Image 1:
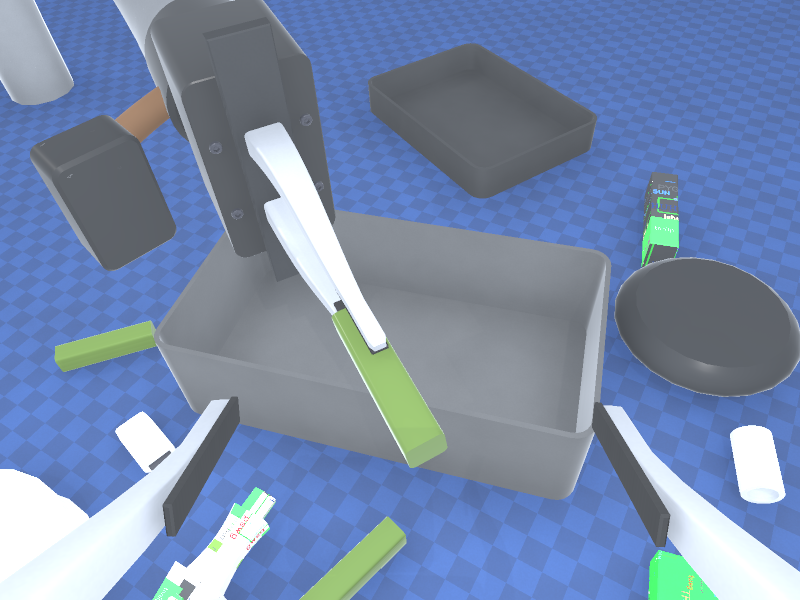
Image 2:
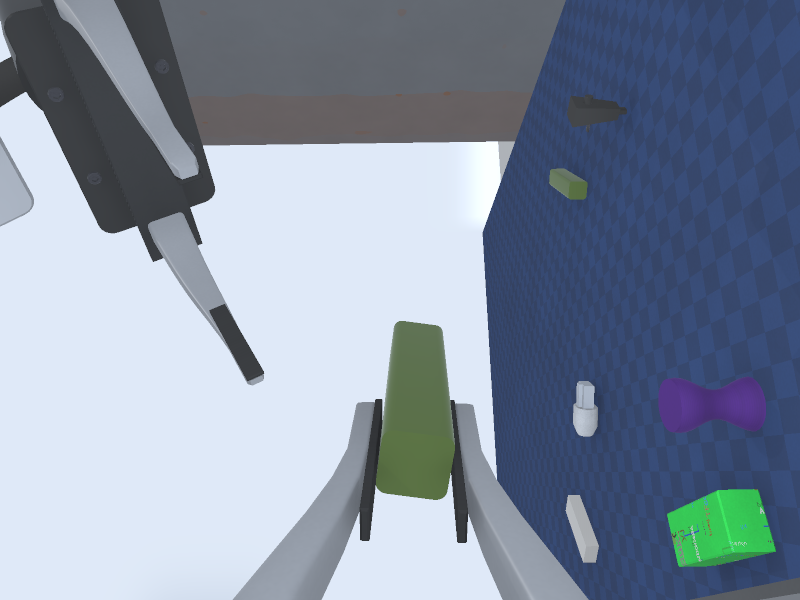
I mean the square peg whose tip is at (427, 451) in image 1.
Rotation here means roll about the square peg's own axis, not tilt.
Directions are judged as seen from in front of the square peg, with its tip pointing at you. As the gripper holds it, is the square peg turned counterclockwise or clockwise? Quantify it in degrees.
counterclockwise, 7 degrees

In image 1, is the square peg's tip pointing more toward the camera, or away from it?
toward

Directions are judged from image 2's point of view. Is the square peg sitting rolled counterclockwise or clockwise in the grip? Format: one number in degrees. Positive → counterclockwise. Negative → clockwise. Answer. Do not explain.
-7

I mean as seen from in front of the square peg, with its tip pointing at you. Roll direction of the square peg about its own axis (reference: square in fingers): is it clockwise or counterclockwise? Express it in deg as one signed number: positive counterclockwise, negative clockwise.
7

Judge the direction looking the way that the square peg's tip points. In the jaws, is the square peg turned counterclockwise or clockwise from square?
clockwise
